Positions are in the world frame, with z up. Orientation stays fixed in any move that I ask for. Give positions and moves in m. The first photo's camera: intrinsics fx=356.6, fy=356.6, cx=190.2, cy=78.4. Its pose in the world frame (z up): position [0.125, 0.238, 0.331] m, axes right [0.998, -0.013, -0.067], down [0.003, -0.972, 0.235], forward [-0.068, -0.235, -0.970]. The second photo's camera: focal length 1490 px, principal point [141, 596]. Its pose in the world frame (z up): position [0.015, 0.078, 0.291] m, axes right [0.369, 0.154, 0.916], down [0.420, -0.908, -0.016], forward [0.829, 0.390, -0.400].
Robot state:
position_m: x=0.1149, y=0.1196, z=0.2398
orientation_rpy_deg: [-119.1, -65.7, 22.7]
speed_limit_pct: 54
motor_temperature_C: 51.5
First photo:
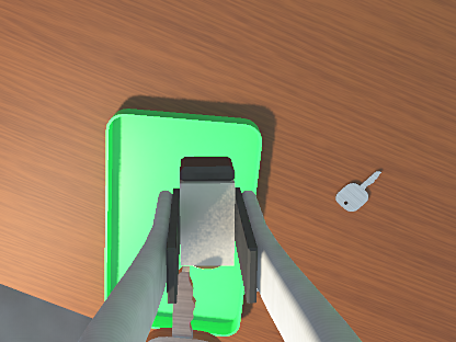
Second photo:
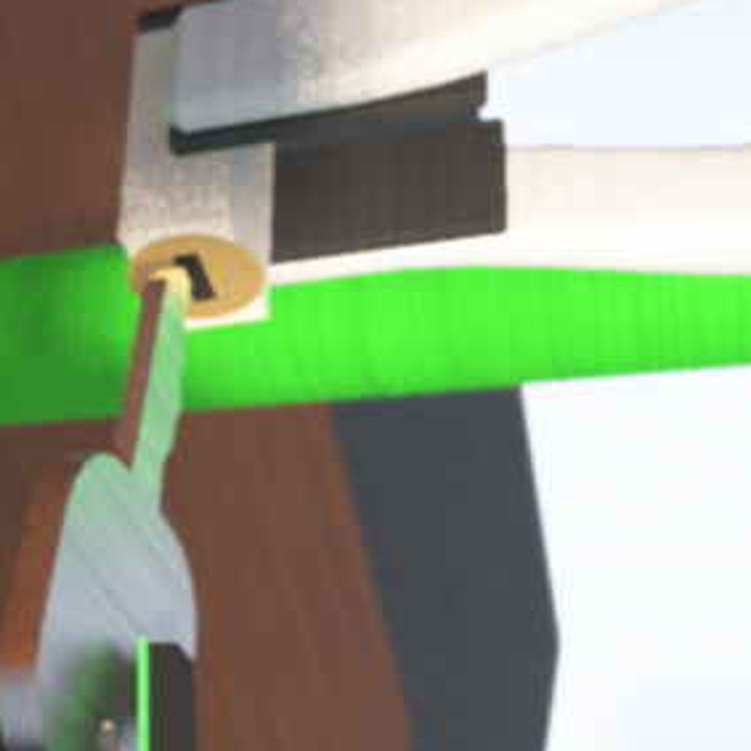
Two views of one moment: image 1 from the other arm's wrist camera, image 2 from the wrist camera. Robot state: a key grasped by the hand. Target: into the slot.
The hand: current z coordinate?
0.2398 m

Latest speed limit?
54%

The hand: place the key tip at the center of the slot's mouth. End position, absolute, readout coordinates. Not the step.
x=0.1212, y=0.1241, z=0.2388

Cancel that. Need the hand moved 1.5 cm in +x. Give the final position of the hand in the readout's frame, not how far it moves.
x=0.1299, y=0.1196, z=0.2398
